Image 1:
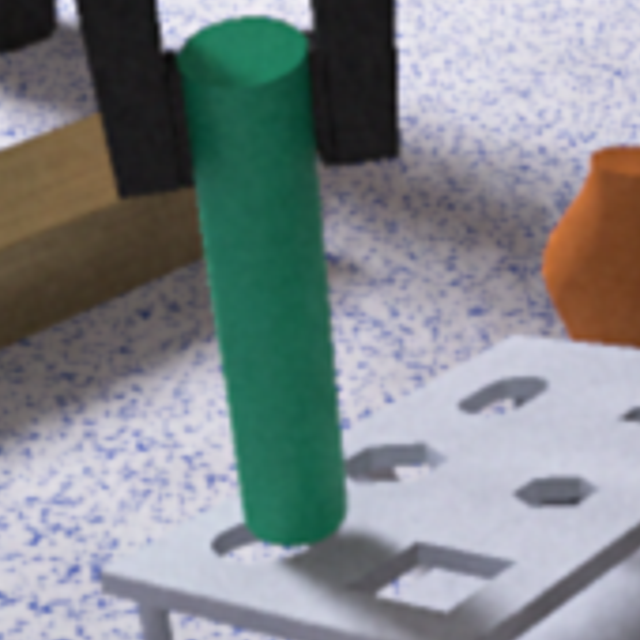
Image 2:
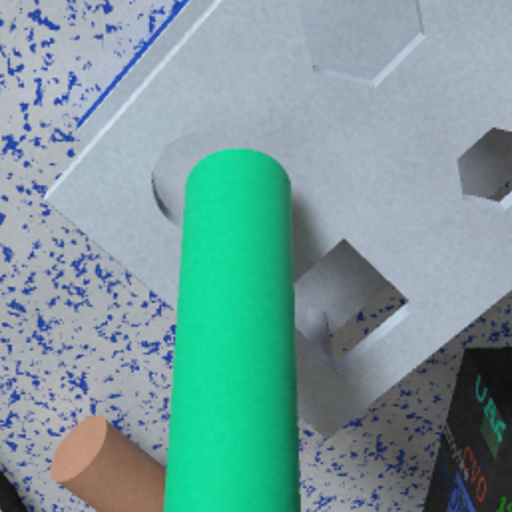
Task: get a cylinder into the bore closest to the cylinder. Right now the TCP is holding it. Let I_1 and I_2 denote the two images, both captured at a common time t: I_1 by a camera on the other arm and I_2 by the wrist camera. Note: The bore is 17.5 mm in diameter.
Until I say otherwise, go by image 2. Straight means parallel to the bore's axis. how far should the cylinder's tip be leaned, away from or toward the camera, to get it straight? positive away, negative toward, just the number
+21.5°
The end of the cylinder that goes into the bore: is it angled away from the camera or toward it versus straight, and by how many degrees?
Toward the camera, 21.5°
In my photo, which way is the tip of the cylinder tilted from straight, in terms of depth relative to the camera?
Toward the camera
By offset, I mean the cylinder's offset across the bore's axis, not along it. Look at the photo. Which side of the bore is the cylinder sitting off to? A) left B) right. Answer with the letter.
B
